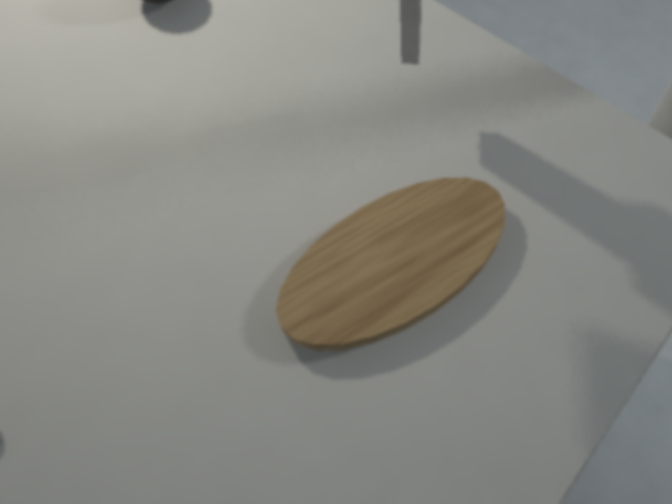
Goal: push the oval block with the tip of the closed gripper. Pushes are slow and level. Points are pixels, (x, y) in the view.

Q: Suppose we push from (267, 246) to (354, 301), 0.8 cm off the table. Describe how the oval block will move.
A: It slides, and turns counterclockwise by about 30° (seen from above).
